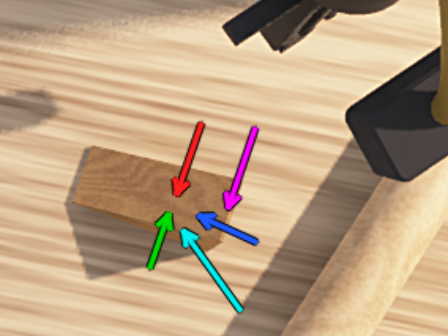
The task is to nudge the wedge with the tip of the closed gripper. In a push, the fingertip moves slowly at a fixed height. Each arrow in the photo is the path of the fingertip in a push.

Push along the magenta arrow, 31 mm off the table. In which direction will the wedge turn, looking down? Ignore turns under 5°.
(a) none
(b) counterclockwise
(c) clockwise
c
